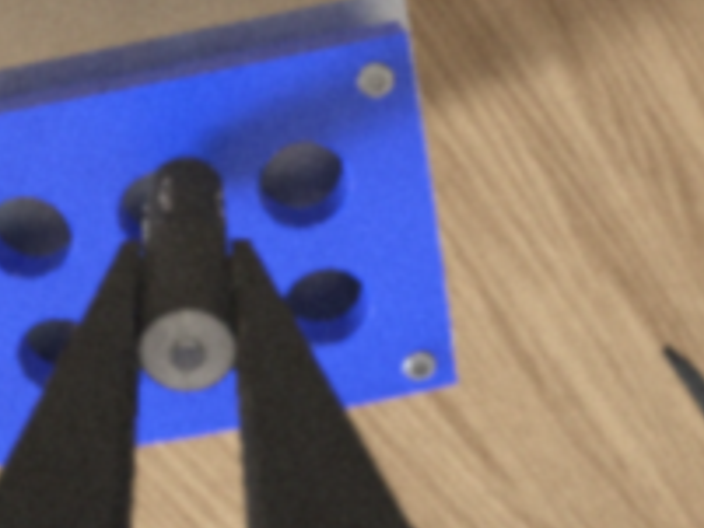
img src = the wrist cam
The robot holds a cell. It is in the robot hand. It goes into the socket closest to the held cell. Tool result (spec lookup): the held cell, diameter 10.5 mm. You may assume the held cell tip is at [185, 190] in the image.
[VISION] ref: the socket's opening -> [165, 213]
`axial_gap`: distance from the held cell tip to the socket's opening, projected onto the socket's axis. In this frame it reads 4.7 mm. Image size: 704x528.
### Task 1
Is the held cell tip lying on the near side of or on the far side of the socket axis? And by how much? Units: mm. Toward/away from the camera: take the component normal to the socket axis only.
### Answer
near side, 5.6 mm

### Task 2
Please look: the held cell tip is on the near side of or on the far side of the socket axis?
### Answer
near side

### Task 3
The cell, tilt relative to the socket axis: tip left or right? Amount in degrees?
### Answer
0°

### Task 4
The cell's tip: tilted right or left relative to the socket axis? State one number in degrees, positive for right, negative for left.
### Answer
0
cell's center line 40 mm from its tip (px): [187, 332]
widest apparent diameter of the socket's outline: 92 px
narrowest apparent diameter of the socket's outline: 83 px
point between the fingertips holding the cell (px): [186, 284]
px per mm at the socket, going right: 7.0
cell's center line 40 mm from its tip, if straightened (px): [187, 332]
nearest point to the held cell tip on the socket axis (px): [164, 227]
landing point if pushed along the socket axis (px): [185, 177]
